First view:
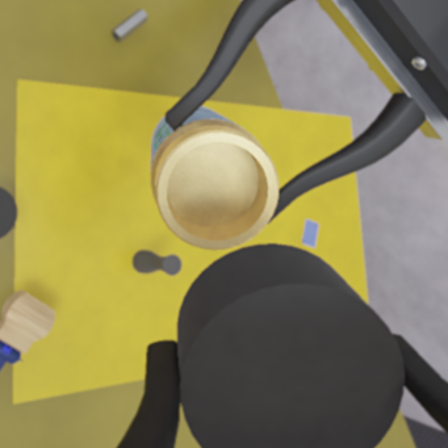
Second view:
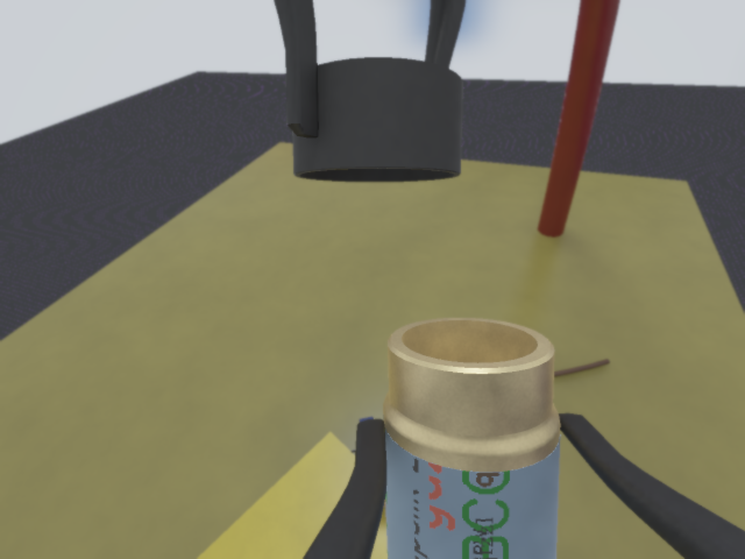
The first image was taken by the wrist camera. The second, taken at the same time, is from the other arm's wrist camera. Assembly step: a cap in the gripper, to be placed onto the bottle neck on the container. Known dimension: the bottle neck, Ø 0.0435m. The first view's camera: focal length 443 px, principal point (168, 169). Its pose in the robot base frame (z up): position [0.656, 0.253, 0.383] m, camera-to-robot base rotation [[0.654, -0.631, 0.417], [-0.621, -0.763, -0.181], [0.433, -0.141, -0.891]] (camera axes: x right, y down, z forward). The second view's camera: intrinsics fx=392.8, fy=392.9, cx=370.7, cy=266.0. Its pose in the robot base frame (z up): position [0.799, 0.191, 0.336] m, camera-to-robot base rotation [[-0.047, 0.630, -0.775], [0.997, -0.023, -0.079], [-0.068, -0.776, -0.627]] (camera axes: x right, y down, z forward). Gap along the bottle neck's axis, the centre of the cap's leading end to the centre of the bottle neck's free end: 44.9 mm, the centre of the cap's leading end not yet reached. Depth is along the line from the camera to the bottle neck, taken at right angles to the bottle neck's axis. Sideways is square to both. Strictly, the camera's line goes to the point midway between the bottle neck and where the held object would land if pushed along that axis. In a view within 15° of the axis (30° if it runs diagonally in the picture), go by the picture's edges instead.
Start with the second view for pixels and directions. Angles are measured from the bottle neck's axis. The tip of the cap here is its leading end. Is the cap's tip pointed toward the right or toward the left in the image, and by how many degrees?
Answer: Toward the left, 2°

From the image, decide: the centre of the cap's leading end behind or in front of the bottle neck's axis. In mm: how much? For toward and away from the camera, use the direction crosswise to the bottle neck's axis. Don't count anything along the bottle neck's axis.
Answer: 8.9 mm behind

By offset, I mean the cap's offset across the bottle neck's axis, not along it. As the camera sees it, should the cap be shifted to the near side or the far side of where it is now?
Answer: the near side
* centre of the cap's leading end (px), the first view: (266, 328)
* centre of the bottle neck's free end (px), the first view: (217, 192)
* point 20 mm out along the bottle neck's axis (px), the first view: (227, 209)
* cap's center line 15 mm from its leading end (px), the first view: (281, 363)
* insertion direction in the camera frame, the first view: [-0.03, -0.21, 0.98]
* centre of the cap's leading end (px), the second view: (376, 176)
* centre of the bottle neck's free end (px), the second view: (466, 338)
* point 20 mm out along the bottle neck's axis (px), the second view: (466, 265)
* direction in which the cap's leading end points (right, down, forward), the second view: [0.00, 0.99, 0.14]
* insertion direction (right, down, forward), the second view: [0.03, 0.99, 0.14]
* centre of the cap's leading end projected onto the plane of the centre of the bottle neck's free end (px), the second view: (381, 328)
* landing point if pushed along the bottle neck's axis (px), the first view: (235, 259)
